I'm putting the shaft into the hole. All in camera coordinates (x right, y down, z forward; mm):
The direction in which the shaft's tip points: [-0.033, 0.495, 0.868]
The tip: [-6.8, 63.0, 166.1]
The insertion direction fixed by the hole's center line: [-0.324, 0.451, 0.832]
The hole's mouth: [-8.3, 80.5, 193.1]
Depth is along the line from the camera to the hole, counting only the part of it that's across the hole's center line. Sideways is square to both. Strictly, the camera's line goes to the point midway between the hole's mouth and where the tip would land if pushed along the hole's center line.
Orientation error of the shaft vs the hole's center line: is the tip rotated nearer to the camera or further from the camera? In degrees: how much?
Further, 15°

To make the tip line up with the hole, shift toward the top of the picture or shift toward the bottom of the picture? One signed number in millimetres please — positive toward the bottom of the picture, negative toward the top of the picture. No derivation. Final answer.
5.7

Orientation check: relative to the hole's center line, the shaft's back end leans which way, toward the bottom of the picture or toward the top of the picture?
Up

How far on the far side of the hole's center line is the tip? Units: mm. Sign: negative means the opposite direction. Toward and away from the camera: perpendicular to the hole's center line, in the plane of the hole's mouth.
-7.4
